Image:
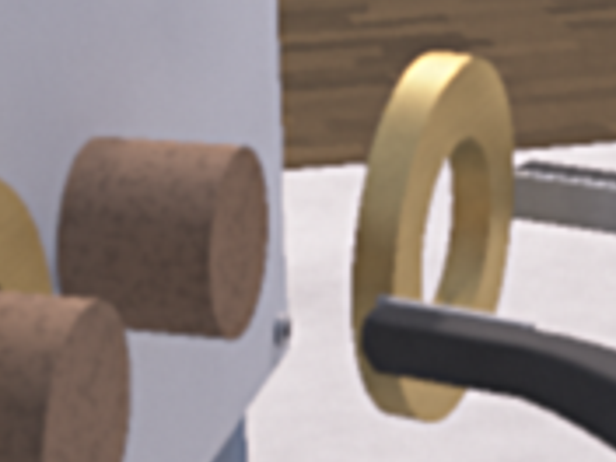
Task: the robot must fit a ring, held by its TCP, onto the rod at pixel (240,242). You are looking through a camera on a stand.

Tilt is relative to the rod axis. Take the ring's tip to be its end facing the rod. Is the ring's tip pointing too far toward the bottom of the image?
No

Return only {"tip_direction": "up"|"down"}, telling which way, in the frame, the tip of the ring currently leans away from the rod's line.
{"tip_direction": "up"}

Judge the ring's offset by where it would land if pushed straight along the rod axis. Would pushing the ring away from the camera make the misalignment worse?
Yes

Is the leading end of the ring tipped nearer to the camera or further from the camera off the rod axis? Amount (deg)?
6° further

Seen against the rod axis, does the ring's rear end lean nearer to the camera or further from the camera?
Nearer
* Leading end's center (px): (416, 233)
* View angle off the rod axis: 73°
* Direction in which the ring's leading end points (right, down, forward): [-0.90, -0.08, 0.43]
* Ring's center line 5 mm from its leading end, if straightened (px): (457, 236)
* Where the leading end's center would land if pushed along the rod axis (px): (297, 224)
